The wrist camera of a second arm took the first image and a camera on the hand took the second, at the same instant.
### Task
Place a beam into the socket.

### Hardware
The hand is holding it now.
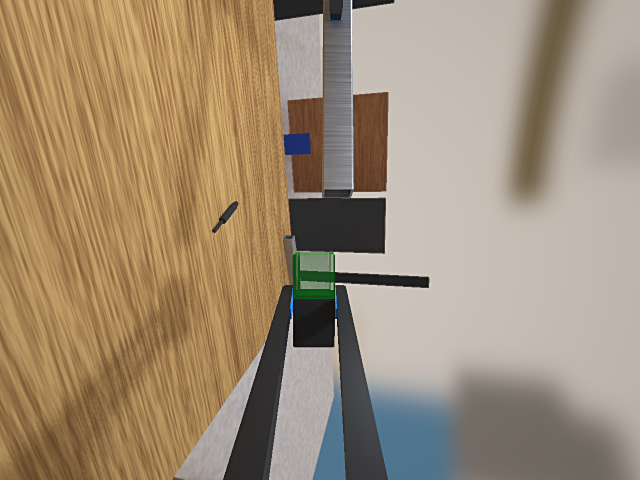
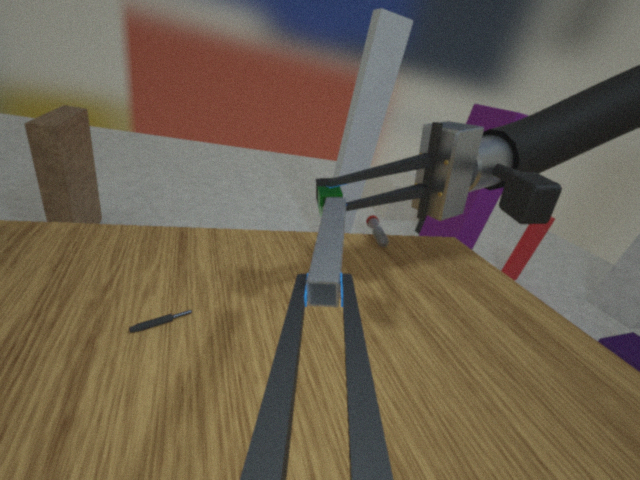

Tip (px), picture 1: [337, 193]
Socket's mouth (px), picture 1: [314, 252]
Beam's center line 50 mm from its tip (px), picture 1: [337, 99]
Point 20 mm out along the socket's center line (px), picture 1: [314, 212]
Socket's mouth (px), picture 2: [331, 205]
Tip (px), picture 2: [335, 206]
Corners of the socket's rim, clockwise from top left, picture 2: [322, 197], [340, 196], [340, 213], [322, 214]
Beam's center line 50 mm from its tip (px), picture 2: [331, 239]
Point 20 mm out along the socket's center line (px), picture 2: [334, 215]
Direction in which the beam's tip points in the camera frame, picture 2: [0.10, -0.51, 0.85]
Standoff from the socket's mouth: 29.3 mm
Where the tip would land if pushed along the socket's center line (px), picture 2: [331, 193]
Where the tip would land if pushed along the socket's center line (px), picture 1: [337, 252]
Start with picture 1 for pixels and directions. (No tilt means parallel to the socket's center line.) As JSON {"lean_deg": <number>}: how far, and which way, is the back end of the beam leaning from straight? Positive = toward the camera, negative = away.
{"lean_deg": -11}
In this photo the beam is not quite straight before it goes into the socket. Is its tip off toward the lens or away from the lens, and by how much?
Toward the lens, 11°
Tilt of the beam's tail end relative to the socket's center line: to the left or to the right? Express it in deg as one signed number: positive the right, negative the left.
0
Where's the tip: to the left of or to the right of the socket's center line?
Right
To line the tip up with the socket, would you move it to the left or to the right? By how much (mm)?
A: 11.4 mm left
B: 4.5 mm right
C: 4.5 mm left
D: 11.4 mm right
A
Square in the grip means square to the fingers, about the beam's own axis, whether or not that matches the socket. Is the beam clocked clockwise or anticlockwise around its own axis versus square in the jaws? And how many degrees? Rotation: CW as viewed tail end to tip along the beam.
0 deg
